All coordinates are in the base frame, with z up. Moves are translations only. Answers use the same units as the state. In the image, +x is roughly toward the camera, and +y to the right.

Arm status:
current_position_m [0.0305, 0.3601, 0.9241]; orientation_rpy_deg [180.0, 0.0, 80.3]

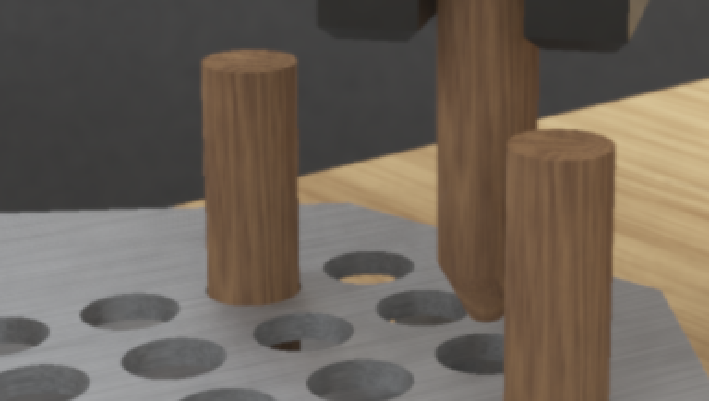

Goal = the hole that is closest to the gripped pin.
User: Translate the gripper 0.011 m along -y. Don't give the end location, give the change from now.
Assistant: [0.0000, -0.0110, 0.0000]

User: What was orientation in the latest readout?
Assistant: [180.0, 0.0, 80.3]
